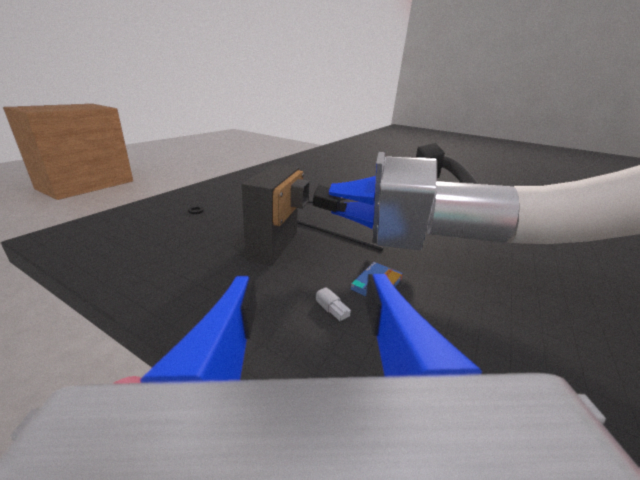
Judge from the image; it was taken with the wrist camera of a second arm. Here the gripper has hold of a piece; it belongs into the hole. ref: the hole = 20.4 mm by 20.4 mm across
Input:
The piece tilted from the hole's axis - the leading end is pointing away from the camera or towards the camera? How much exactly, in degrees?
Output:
Towards, 3°

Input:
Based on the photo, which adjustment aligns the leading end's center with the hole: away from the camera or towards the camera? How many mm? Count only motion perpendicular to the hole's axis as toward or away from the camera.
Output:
Hard to tell from this view: somewhere between 15.0 mm towards and 4.0 mm away. A closer look or another angle would help.

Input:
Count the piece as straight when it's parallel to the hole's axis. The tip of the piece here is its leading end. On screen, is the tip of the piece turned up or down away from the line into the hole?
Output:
up

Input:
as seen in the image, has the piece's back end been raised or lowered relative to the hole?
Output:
it's been lowered.

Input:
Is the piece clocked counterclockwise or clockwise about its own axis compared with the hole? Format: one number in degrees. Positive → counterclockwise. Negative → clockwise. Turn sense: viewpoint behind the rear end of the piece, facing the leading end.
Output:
23

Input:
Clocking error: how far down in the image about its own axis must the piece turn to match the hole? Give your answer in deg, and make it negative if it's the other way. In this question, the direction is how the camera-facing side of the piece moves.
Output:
-23

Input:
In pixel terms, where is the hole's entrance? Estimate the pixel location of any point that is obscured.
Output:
(306, 194)

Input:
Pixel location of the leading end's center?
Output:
(315, 195)

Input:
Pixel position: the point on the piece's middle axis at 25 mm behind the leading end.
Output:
(336, 201)

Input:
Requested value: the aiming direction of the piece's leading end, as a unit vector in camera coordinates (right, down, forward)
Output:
[-0.95, -0.29, 0.14]

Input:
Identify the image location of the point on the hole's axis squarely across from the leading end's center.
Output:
(314, 196)

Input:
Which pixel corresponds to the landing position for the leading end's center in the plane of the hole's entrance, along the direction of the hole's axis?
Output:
(306, 193)
